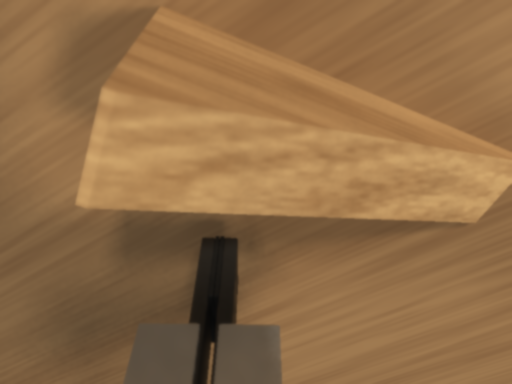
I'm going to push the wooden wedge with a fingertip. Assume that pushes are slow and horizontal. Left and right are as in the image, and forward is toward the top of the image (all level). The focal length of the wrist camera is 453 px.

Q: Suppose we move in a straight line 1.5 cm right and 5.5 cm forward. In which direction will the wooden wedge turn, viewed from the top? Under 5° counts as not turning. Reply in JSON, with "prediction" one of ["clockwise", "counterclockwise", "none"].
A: {"prediction": "clockwise"}

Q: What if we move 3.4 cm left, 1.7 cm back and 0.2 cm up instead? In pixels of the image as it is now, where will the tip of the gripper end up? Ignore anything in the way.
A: [117, 301]
